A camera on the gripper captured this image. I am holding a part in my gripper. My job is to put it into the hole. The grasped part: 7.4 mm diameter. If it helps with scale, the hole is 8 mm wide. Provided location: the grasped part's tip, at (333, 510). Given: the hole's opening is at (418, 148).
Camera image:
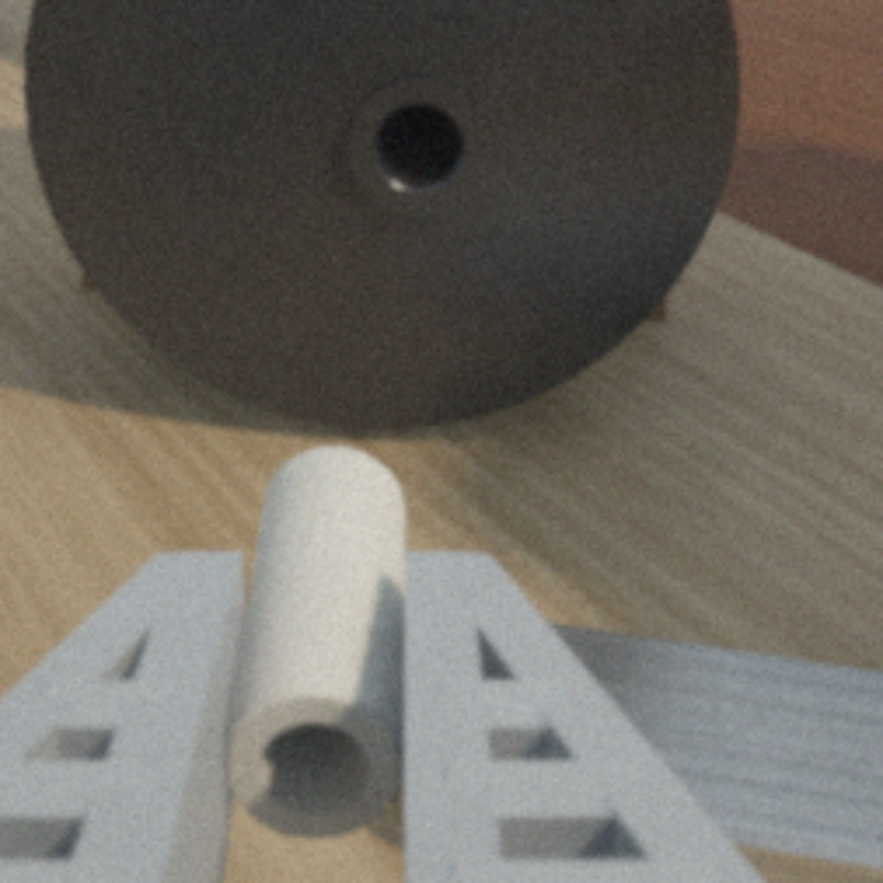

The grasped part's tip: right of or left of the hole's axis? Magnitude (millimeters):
Left, 4 mm
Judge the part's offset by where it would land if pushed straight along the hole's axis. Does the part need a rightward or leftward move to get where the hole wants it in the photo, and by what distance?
Rightward, 4 mm
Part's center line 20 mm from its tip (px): (315, 749)
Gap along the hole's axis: 71 mm
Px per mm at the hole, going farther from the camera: 10.4
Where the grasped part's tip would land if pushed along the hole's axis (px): (372, 122)
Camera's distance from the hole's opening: 15.7 cm
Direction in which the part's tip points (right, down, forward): [0.00, -0.35, 0.94]
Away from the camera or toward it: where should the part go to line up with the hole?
Away from it
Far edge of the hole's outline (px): (416, 189)
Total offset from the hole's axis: 5 mm
